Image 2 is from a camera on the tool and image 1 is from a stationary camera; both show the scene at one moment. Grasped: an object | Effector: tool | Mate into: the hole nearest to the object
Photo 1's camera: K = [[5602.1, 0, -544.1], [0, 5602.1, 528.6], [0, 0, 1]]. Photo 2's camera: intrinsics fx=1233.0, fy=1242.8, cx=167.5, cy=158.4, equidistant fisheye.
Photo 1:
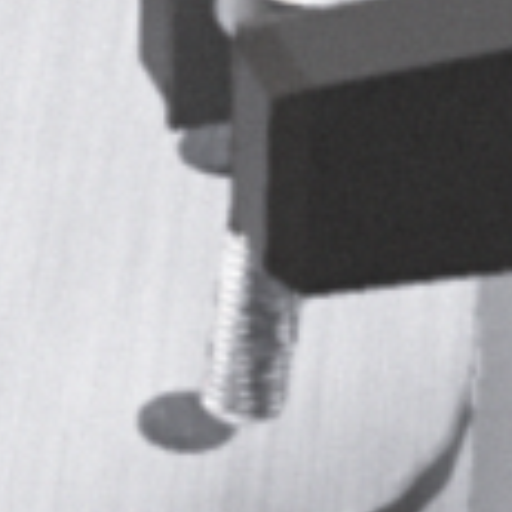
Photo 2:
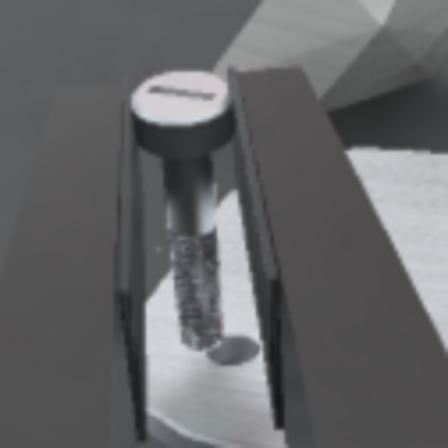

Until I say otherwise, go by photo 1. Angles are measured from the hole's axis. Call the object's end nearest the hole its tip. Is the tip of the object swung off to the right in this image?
No.
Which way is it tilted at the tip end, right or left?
left
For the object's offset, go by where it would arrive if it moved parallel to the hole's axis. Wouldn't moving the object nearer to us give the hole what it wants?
No
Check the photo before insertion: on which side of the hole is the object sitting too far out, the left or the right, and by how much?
The right, 3 mm
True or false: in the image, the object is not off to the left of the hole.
True
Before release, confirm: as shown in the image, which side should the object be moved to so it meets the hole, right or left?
Left
